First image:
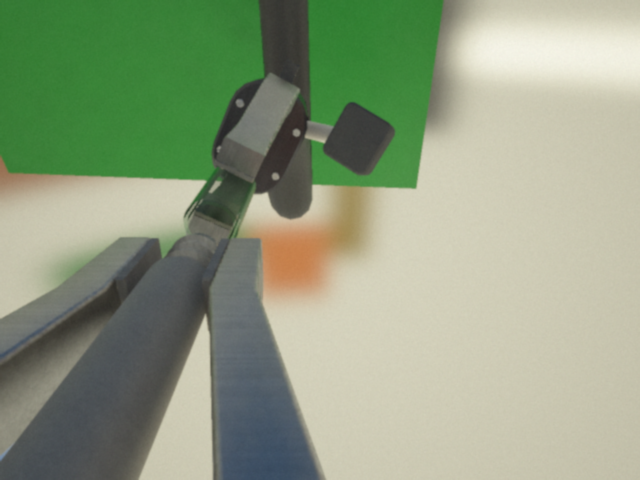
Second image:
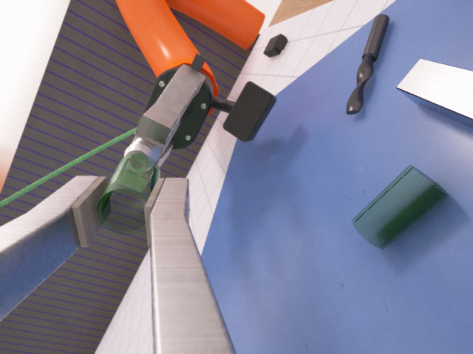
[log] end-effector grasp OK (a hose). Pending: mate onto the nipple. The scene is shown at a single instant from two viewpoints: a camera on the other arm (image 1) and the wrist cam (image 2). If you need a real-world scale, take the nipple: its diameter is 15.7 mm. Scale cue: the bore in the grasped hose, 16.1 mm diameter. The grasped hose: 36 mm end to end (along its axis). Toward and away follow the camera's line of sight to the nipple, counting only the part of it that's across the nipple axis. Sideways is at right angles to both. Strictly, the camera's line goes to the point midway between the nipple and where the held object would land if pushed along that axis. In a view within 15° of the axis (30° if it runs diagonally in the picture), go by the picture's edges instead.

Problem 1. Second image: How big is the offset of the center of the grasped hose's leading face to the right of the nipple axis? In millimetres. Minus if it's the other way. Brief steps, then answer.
Leading end at (139, 172), nipple at (137, 161)
Gap along the axis ≈ 11.7 mm
Pushed straight on, it lands at (145, 163)
Its miss has a component of 7.8 px right
Scale that way ≈ 2.01 px/mm
Offset = 7.8 / 2.01 = 3.9 mm
Answer: +3.9

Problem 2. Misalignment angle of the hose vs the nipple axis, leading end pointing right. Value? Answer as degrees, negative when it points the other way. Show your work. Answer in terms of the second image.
Leading end at (139, 172)
30 mm back along its center line: (128, 203)
If it were straight, that would be at (117, 203)
The difference has a component of 10.7 px right
At about 2.73 px/mm, that's 10.7 / 2.73 = 3.9 mm
Its tail end leans asin(3.9 / 30) = 7° that way, so its leading end points left
Answer: -7

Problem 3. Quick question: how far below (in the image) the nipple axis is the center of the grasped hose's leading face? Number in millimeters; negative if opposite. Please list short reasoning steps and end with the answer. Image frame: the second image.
Leading end at (139, 172), nipple at (137, 161)
Gap along the axis ≈ 11.7 mm
Pushed straight on, it lands at (145, 163)
Its miss has a component of 1.8 px toward the bottom of the picture
Scale that way ≈ 1.87 px/mm
Offset = 1.8 / 1.87 = 1.0 mm
Answer: +1.0
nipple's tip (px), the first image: (200, 250)
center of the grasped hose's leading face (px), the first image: (210, 225)
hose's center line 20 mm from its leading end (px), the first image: (224, 200)
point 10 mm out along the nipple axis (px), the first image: (207, 237)
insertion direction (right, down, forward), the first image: [0.03, 0.41, -0.91]
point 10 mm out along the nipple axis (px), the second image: (131, 169)
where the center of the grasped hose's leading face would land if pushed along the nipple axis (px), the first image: (202, 239)
